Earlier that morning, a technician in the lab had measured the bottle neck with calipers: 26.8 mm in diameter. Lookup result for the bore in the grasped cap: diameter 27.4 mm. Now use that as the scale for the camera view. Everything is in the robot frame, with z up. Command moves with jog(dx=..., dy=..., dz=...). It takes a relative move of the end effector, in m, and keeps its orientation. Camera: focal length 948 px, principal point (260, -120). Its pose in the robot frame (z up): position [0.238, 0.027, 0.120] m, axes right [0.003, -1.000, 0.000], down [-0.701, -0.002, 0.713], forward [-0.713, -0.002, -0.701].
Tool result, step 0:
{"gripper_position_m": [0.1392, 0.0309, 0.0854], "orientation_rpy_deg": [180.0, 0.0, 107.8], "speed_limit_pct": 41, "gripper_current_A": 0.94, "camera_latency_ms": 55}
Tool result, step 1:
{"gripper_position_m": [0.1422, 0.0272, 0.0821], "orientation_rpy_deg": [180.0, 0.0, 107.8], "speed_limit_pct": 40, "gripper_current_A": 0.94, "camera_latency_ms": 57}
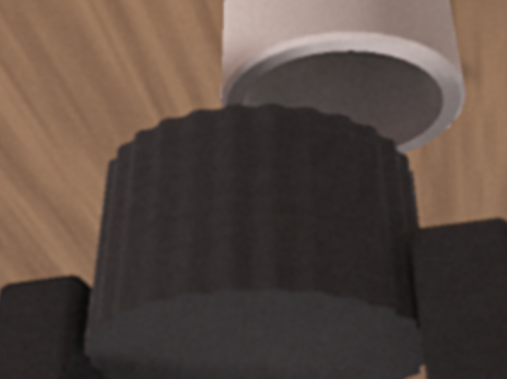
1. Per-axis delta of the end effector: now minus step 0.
[0.0030, -0.0037, -0.0033]
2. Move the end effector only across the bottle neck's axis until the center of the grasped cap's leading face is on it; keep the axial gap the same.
jog(dx=0.0035, dy=-0.0091, dz=0.0000)
